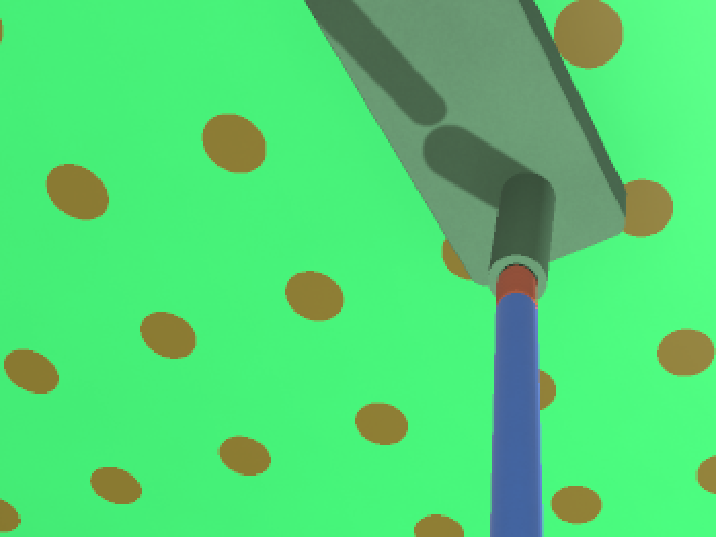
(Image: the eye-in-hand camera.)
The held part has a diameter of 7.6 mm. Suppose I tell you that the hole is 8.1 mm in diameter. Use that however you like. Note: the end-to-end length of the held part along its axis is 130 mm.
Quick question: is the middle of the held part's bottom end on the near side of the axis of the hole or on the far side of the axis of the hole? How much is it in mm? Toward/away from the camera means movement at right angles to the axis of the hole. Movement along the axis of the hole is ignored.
near side, 5.6 mm
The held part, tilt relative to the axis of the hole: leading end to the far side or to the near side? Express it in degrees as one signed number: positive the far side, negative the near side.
11
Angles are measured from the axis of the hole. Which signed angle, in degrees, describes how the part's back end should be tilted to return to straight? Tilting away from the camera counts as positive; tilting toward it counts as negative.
+11°
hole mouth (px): [517, 281]
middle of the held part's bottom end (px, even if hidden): [516, 282]
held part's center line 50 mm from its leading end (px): [516, 410]
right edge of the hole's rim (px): [537, 284]
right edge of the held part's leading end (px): [531, 284]
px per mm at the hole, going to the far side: 4.3
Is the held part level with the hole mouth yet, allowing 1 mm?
no
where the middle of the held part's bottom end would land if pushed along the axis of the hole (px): [519, 256]
